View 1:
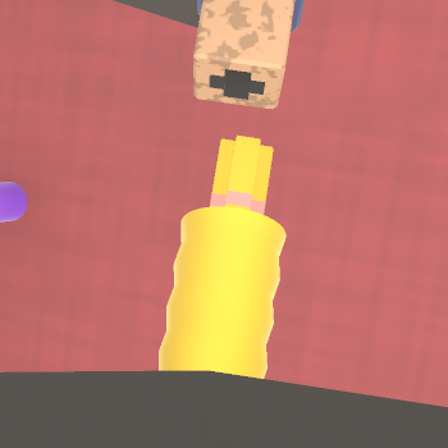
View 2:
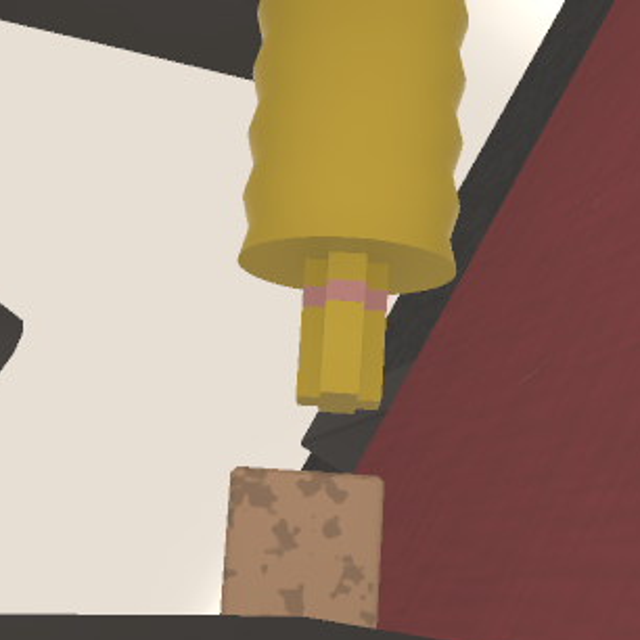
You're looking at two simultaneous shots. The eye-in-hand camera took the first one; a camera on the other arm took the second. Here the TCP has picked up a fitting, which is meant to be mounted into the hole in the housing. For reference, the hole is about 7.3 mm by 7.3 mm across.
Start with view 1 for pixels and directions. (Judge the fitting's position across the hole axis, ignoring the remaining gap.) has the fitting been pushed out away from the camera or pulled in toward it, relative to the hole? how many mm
pushed out away from the camera, 2.4 mm
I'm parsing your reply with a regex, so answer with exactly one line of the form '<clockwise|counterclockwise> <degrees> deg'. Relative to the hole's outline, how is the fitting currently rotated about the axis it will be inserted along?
clockwise 2.3 deg
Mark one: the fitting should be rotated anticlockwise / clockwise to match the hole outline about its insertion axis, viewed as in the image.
anticlockwise
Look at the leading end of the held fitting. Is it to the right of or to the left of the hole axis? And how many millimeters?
Right, 2.5 mm
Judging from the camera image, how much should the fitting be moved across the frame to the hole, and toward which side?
2.5 mm toward the left
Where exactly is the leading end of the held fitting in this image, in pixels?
x=246, y=147
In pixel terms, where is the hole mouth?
x=236, y=84
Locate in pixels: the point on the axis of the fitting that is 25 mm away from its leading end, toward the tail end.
x=217, y=330
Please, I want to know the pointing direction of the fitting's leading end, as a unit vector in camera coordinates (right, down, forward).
[0.16, -0.96, 0.22]
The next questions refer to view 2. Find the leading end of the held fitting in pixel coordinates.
x=337, y=403
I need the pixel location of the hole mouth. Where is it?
x=304, y=484
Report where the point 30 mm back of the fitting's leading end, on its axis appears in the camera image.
x=359, y=67
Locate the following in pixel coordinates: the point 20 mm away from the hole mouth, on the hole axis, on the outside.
x=319, y=247
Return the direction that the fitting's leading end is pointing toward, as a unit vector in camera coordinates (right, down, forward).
[-0.07, 0.98, -0.17]
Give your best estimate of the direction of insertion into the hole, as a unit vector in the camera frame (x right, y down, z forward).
[-0.07, 0.98, -0.17]
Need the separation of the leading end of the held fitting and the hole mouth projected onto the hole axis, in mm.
7.5 mm
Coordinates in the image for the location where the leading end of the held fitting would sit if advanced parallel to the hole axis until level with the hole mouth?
x=332, y=492
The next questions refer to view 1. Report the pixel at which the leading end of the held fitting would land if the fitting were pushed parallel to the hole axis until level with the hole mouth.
x=253, y=96
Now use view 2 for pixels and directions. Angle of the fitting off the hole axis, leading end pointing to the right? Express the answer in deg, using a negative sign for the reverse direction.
-0.3
